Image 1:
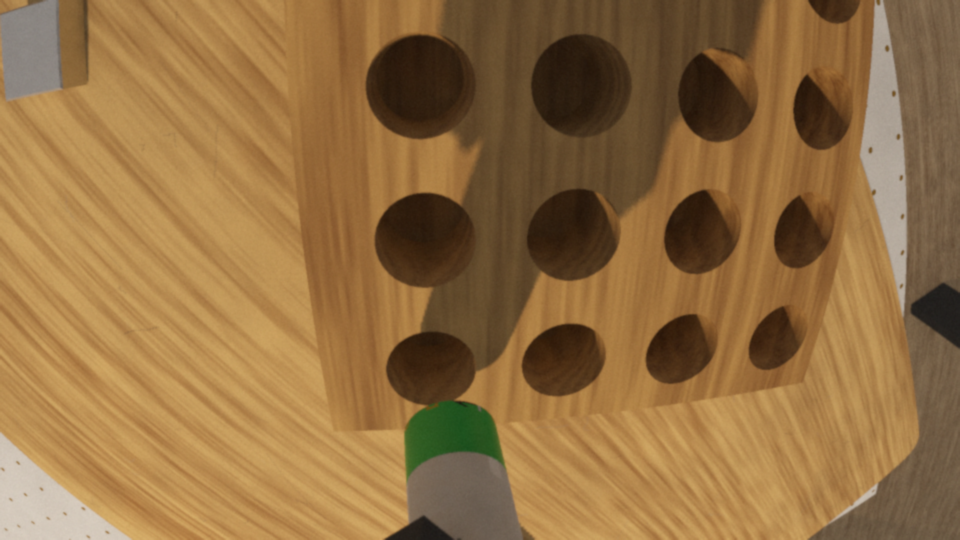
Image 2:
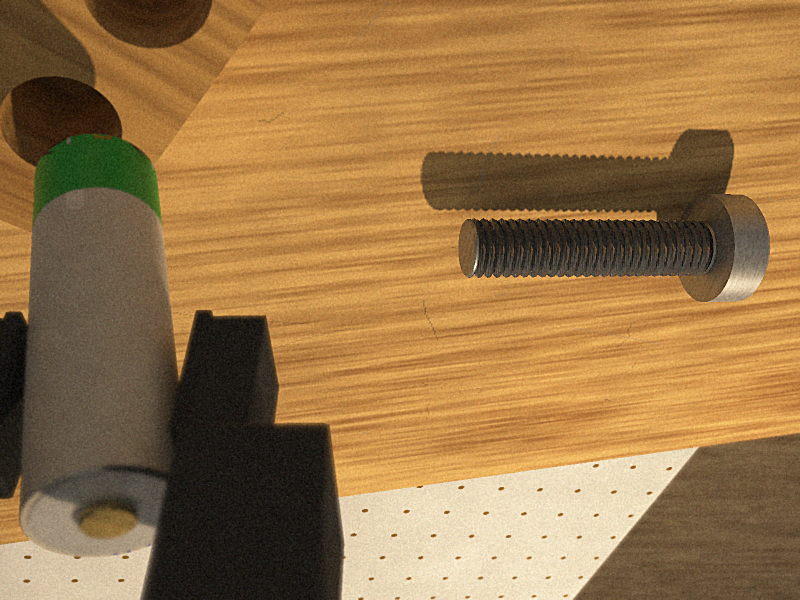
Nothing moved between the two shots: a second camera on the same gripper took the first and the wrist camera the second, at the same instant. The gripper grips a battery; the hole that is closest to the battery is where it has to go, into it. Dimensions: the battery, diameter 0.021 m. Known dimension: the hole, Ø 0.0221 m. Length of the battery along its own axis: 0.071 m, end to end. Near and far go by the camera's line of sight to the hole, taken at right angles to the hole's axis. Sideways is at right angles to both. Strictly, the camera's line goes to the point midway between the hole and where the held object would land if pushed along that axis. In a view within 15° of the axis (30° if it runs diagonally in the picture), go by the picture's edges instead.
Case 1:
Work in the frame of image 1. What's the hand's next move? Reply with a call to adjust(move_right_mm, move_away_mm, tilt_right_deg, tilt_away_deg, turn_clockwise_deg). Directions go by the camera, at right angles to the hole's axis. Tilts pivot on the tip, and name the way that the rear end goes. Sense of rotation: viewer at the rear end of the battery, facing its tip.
adjust(-3.2, -6.8, -1, -5, 0)
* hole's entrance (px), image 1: (431, 370)
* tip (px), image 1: (450, 433)
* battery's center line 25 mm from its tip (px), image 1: (463, 523)
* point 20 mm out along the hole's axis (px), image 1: (434, 422)
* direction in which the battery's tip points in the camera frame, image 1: [-0.14, -0.47, 0.87]
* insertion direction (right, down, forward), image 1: [-0.11, -0.40, 0.91]
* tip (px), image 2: (97, 180)
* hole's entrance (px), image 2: (61, 127)
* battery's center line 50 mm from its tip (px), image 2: (104, 395)
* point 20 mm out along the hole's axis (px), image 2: (50, 191)
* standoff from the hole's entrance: 16 mm
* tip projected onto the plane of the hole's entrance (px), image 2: (103, 131)
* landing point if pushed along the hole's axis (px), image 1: (446, 391)

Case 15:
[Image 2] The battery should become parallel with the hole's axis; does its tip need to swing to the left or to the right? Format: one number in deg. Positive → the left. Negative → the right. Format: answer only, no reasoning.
-5.0

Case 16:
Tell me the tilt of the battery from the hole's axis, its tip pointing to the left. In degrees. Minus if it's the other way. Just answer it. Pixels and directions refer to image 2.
5.0
